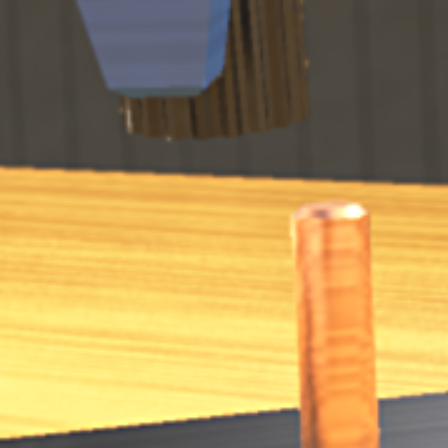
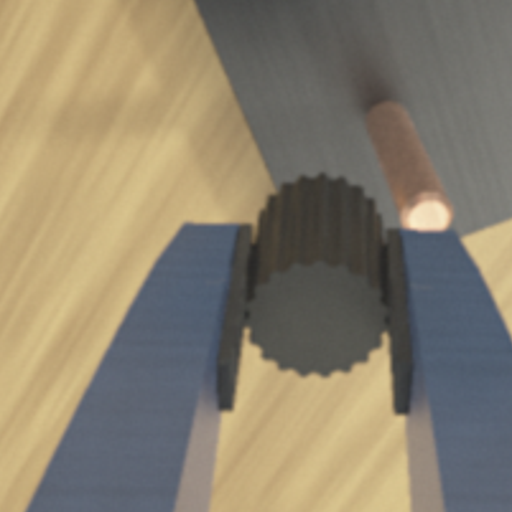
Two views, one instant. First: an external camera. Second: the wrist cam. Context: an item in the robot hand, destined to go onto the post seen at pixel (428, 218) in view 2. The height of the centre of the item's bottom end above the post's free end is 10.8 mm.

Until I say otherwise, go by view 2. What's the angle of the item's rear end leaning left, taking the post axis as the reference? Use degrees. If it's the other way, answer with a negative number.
8

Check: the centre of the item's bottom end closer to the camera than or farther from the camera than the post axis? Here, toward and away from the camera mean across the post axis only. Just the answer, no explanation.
closer

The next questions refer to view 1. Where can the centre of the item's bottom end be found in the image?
[218, 118]

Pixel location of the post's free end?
[330, 205]

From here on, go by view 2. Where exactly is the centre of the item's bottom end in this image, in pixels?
[320, 227]

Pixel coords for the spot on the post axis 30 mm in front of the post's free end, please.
[484, 349]

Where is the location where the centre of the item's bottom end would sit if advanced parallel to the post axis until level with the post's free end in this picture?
[310, 186]

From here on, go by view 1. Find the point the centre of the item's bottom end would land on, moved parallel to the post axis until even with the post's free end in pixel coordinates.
[223, 230]

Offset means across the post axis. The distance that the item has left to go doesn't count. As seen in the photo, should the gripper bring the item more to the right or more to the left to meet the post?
It should bring it more to the right.

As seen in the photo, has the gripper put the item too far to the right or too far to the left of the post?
It has put it too far to the left.
